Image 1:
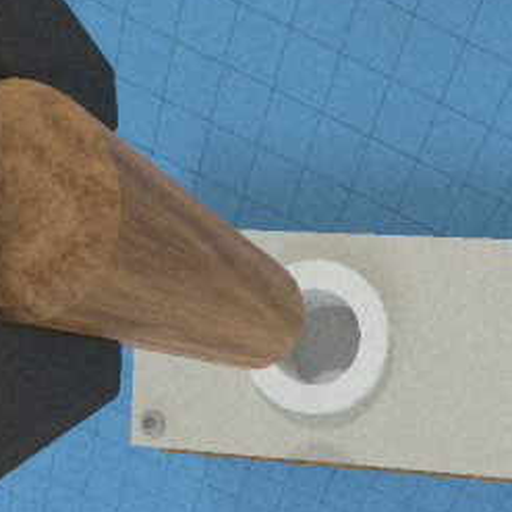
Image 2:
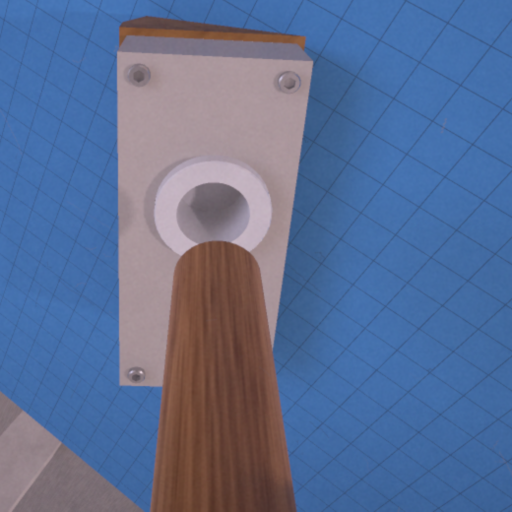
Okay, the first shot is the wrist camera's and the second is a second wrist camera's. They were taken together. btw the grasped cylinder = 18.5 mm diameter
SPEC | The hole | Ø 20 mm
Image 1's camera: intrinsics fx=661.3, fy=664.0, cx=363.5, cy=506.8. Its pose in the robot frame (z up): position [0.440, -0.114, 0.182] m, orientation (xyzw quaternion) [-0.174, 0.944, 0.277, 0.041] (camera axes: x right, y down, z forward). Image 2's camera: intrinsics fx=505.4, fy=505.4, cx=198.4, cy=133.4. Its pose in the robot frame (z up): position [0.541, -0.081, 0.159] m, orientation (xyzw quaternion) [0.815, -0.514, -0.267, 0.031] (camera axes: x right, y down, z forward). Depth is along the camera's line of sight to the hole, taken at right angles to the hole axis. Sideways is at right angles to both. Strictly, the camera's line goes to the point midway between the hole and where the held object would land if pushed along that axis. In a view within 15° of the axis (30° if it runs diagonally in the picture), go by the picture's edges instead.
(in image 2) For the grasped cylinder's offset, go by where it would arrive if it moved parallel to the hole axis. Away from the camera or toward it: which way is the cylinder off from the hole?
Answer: toward
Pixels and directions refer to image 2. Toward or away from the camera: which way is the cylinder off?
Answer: Toward the camera
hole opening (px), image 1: (313, 337)
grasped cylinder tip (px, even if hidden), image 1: (252, 314)
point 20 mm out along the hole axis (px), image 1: (288, 321)
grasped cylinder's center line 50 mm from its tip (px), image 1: (82, 235)
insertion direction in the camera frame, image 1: [0.16, -0.11, 0.98]
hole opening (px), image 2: (213, 215)
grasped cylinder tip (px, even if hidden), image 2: (217, 274)
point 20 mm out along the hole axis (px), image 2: (216, 260)
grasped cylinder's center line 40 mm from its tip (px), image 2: (221, 454)
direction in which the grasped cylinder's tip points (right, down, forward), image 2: [0.02, -0.38, 0.93]
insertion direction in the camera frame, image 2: [-0.01, -0.38, 0.93]
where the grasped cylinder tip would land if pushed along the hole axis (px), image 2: (211, 204)
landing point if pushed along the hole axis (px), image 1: (297, 339)
